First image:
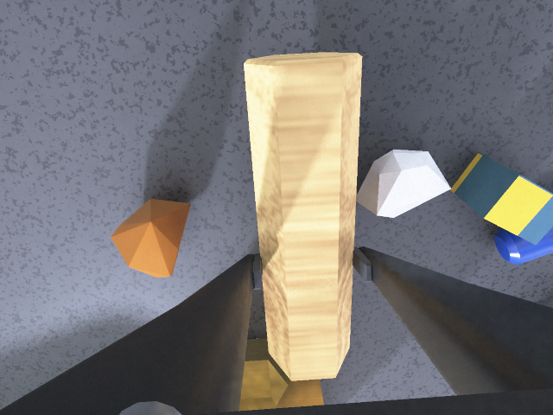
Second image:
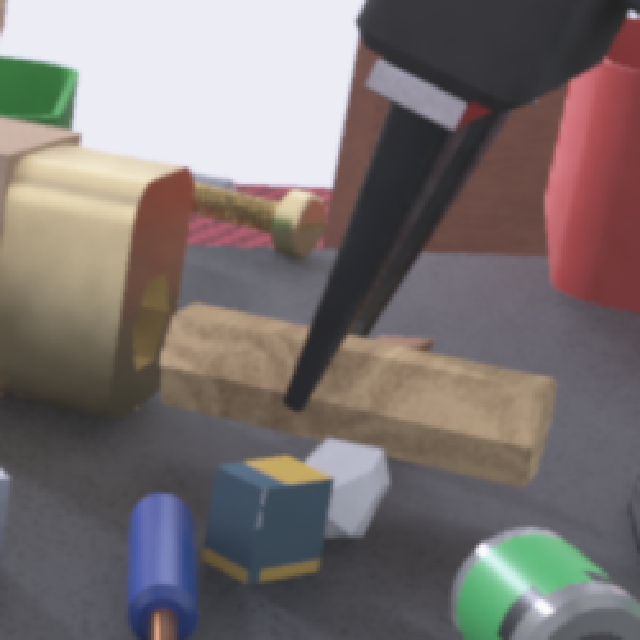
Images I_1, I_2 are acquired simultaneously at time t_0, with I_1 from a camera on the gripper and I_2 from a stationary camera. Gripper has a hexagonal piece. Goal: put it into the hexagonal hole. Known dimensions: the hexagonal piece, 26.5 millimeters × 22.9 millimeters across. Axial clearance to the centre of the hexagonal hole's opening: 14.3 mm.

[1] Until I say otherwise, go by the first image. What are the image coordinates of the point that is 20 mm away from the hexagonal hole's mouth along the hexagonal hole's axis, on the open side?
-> (243, 344)

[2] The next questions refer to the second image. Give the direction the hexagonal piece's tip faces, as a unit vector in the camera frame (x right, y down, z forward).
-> [-0.90, -0.25, 0.35]

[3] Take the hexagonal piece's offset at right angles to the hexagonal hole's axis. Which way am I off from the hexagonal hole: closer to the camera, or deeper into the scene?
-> Closer to the camera.

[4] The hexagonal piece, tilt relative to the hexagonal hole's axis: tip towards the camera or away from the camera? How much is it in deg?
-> 0 deg

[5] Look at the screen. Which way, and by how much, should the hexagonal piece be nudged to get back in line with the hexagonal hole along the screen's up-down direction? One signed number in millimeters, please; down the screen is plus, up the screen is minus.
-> -6.1 mm

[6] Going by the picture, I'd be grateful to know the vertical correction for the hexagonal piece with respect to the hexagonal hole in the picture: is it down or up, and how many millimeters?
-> Up, 6.1 mm

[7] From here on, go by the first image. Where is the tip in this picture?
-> (309, 351)

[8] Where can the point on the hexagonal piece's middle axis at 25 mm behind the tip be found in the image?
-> (307, 290)

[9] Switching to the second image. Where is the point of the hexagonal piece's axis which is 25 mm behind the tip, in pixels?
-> (273, 374)

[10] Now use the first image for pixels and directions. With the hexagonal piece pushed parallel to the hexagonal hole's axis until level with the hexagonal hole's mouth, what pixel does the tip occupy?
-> (309, 382)

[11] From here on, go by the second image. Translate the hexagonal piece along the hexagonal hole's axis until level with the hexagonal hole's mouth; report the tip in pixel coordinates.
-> (121, 340)

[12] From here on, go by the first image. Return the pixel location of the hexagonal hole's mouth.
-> (249, 387)

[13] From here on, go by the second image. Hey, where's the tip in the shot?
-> (175, 352)

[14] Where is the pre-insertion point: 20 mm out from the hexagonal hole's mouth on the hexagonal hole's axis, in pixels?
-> (224, 338)

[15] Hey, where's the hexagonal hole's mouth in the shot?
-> (150, 321)

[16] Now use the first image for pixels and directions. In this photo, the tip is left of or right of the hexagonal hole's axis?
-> Right

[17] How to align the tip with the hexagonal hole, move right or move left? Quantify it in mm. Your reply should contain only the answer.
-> 20.9 mm left
